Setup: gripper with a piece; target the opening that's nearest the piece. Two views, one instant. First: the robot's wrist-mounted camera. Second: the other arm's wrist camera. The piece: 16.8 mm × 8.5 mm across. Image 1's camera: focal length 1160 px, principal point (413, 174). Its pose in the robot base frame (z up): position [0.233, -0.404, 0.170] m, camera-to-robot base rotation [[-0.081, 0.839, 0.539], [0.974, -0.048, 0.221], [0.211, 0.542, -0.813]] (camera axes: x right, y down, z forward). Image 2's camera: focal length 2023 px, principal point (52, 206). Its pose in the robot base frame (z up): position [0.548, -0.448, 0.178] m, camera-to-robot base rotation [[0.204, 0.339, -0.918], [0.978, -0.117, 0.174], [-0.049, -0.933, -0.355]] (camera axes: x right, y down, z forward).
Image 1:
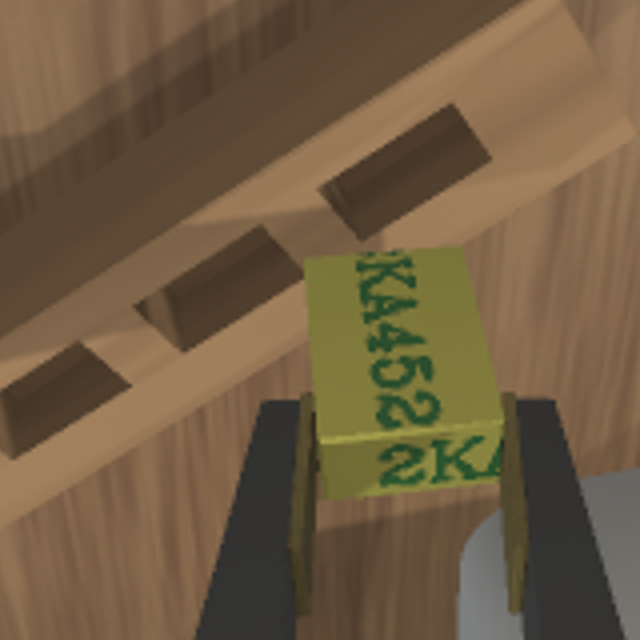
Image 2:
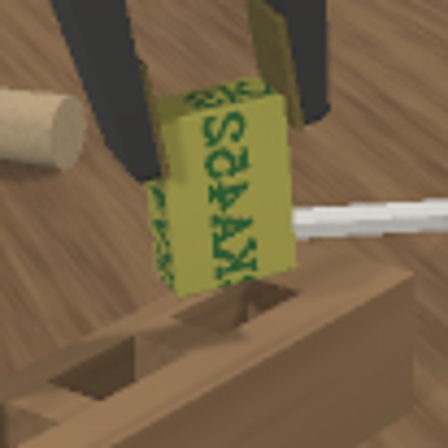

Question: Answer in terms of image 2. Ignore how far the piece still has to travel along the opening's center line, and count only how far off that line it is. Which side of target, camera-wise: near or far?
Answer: Near.
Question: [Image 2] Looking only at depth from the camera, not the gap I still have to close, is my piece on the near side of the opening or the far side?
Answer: It's on the near side.
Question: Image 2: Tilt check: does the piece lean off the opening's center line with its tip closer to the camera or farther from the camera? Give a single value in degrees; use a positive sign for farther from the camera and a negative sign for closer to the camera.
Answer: 4.2
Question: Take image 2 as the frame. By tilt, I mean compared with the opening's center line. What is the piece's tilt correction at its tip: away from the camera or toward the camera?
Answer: The tip needs 4.2° toward the camera.
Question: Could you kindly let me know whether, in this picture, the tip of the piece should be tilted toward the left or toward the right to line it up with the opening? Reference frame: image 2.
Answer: The tip should be tilted toward the left.
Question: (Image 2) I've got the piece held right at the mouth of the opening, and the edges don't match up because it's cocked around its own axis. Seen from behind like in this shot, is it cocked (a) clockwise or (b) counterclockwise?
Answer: a
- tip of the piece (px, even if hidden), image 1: (383, 279)
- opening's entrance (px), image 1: (405, 174)
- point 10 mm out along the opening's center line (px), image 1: (425, 226)
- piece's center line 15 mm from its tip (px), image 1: (399, 381)
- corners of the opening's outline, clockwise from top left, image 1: (315, 188), (452, 101), (493, 159), (361, 242)
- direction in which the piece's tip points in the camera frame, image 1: [-0.13, -0.59, 0.80]
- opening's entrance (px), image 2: (236, 304)
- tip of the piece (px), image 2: (226, 272)
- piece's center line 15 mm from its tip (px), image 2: (216, 170)
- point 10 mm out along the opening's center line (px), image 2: (235, 237)
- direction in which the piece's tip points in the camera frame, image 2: [0.12, 0.90, 0.42]
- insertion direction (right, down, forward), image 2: [0.05, 0.93, 0.36]
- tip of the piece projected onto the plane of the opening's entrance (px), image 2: (227, 330)
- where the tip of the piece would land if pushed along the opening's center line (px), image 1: (369, 233)
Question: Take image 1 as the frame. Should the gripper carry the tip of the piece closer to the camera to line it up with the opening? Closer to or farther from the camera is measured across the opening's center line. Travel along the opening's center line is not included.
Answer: yes
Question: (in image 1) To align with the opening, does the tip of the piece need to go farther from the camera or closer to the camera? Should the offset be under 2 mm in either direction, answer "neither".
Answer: closer
